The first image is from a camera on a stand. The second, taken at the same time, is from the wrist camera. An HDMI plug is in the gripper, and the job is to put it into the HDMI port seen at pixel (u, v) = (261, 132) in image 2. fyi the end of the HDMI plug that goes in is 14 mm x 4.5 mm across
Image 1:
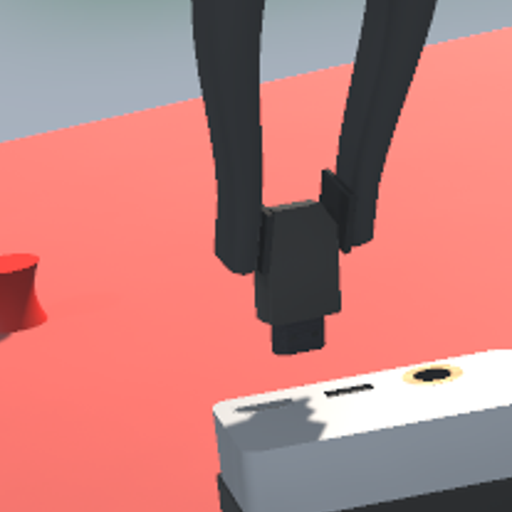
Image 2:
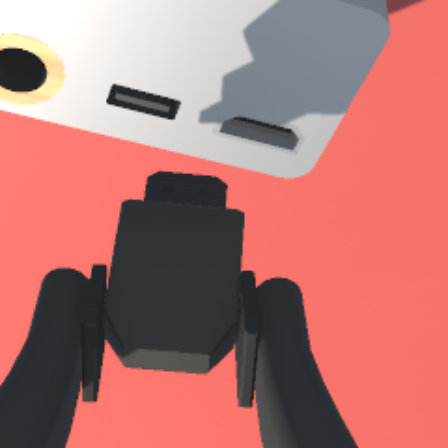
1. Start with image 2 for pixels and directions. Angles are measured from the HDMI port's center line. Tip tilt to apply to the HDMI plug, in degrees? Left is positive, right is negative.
+4°
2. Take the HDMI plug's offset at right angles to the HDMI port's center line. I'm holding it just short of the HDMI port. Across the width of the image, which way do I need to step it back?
To the right.
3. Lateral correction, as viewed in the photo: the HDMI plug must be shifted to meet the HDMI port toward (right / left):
Right
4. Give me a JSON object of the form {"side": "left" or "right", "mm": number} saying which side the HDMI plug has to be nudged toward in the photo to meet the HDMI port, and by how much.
{"side": "right", "mm": 13}
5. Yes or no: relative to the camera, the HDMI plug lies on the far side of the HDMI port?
Yes
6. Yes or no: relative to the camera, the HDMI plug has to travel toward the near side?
Yes
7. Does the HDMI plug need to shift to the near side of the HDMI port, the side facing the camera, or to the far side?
near
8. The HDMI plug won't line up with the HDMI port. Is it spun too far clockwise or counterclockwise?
It's spun 15° too far counterclockwise.
